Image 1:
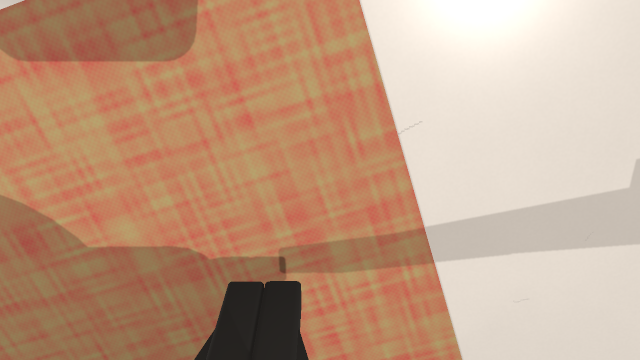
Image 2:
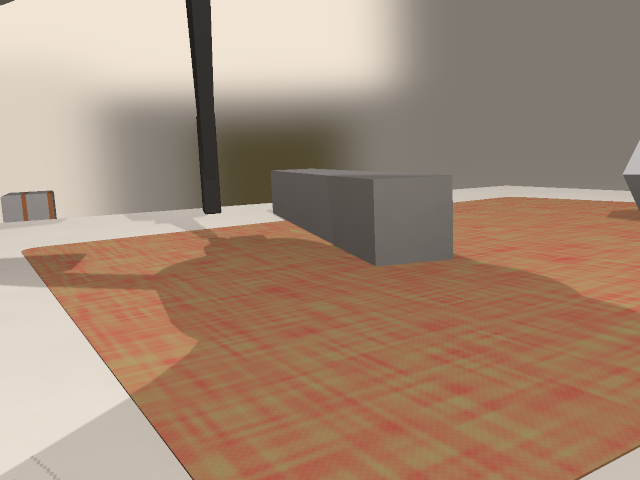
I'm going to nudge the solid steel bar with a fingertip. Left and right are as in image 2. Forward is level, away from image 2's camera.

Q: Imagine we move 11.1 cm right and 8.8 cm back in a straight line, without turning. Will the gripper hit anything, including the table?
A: Yes
